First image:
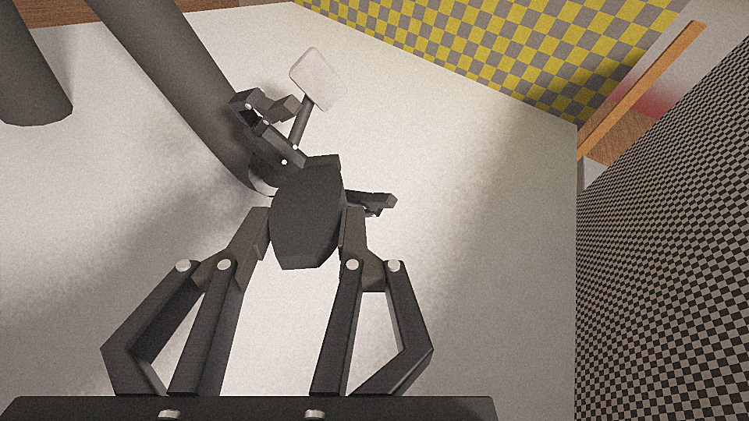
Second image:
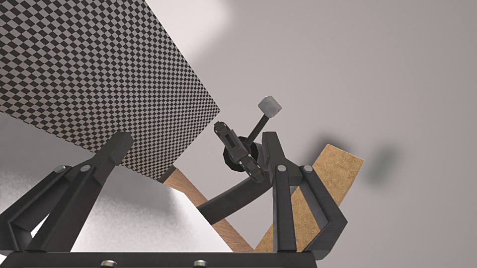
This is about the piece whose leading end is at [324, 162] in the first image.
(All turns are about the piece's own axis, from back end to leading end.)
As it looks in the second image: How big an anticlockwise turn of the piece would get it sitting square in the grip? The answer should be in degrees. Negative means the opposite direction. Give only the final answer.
+6
